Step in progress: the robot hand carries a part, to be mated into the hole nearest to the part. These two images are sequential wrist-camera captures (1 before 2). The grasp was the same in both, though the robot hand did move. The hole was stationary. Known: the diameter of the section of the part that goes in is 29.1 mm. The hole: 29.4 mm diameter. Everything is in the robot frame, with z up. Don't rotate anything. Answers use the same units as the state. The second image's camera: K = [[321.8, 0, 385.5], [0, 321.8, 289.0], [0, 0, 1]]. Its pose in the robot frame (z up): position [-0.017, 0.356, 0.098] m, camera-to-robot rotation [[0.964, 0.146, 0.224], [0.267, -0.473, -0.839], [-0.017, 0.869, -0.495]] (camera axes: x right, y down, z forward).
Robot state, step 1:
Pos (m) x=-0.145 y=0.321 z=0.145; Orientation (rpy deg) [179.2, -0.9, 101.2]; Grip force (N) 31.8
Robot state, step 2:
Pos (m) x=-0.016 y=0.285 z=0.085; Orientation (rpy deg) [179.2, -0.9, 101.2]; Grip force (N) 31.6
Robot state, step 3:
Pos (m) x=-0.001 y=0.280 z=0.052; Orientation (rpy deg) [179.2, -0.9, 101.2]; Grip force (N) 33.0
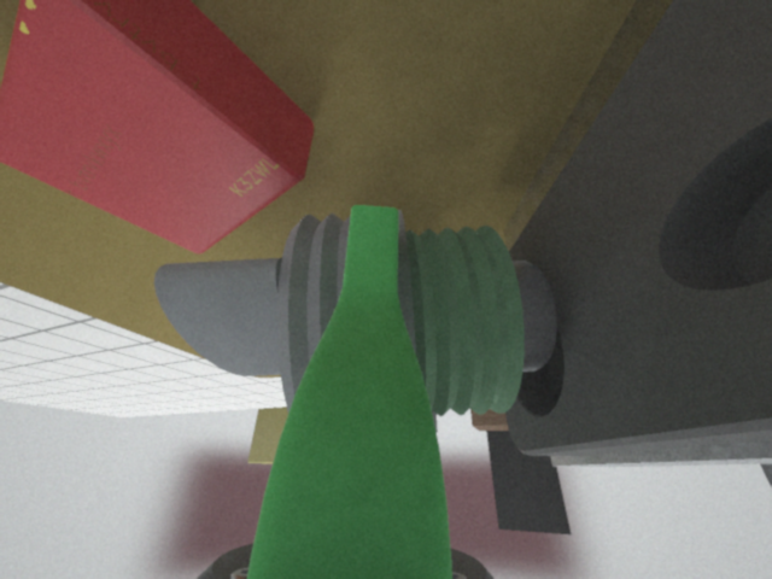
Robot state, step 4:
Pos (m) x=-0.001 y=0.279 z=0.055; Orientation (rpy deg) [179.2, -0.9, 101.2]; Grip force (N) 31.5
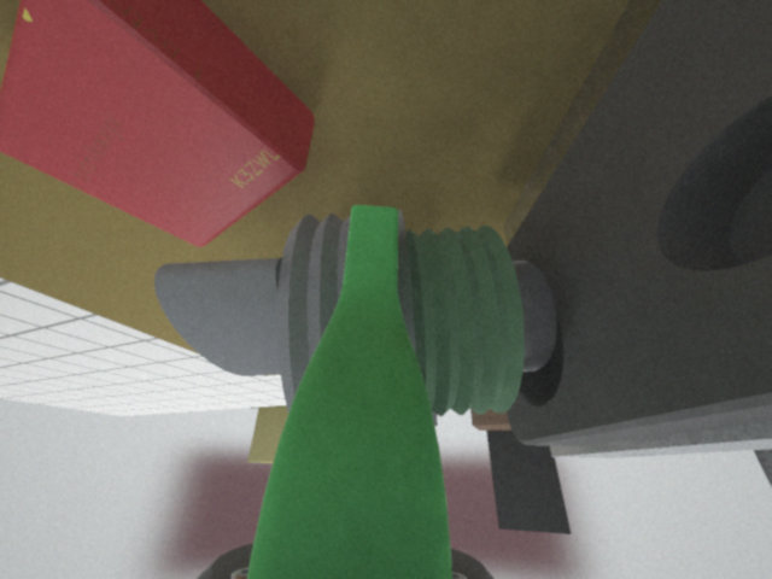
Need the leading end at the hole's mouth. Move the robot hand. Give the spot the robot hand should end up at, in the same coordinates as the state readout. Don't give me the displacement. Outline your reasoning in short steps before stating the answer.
Now at x=-0.001 y=0.279 z=0.055
Move by x=0.003 y=-0.006 z=0.007
x: -0.001 + 0.003 = 0.002
y: 0.279 - 0.006 = 0.273
z: 0.055 + 0.007 = 0.062
=> x=0.002 y=0.273 z=0.062
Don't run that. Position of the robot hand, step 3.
x=-0.001 y=0.280 z=0.052
